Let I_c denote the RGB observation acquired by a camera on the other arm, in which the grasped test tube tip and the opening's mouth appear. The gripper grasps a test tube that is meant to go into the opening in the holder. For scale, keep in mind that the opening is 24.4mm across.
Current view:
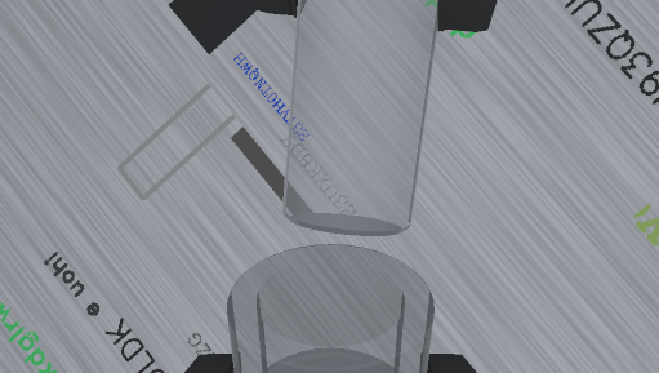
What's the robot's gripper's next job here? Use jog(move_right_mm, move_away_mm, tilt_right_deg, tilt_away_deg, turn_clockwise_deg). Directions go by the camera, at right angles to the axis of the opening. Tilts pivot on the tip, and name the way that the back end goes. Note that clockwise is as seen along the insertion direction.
jog(-2.4, -8.4, -5, -20, 0)
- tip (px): (346, 223)
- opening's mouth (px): (330, 298)
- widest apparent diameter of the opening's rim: 148 px
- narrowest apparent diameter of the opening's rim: 89 px
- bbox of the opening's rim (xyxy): [256, 257, 404, 346]
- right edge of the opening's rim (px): (404, 298)
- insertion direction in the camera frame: [0.00, 0.79, 0.62]
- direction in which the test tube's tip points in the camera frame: [-0.10, 0.95, 0.31]
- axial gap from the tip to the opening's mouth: 9.2 mm
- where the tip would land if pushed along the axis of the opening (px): (345, 269)
